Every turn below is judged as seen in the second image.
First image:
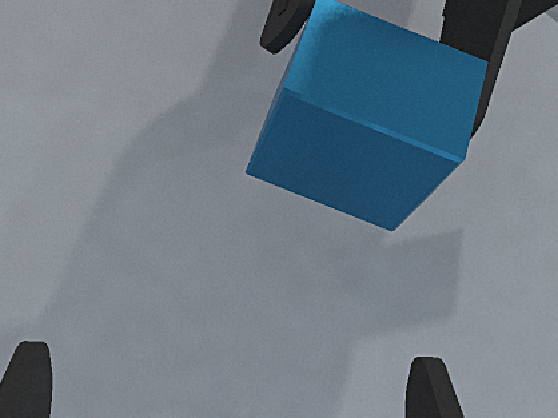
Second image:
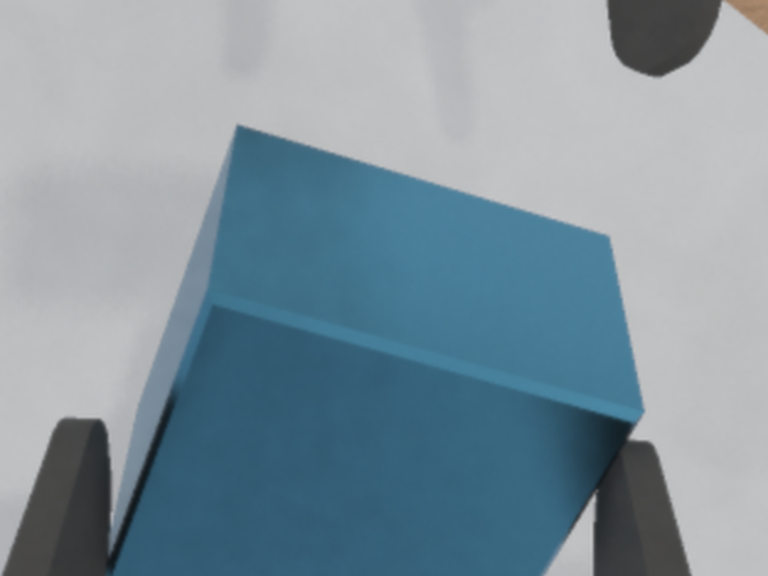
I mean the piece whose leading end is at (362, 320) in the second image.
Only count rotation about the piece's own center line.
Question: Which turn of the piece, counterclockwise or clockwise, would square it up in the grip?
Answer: counterclockwise
